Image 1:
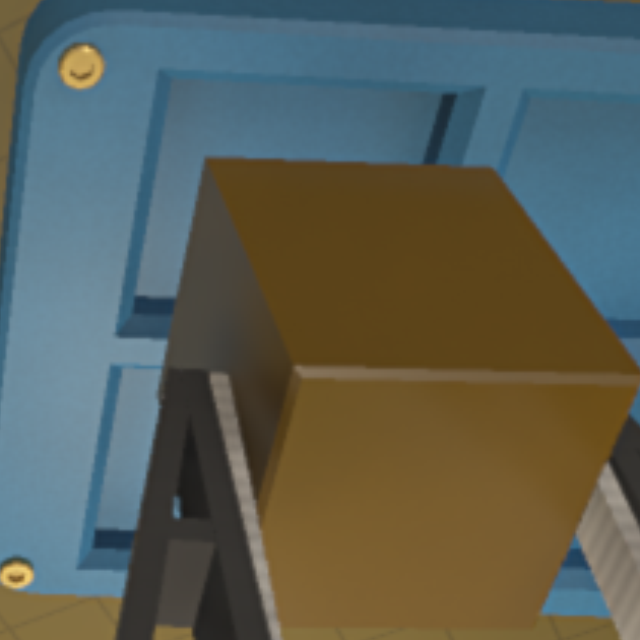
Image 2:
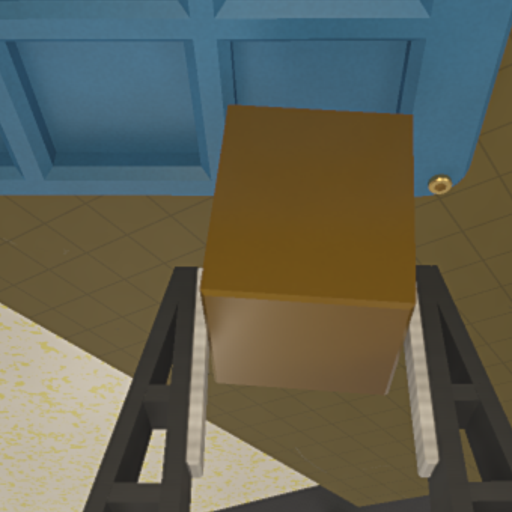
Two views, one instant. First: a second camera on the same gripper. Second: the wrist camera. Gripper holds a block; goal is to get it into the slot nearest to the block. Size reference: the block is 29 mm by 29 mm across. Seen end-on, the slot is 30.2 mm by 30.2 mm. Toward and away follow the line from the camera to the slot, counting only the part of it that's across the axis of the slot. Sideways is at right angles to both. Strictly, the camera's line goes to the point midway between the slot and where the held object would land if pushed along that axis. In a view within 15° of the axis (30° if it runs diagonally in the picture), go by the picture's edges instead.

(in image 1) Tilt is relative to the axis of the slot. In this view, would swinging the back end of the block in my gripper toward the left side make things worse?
No
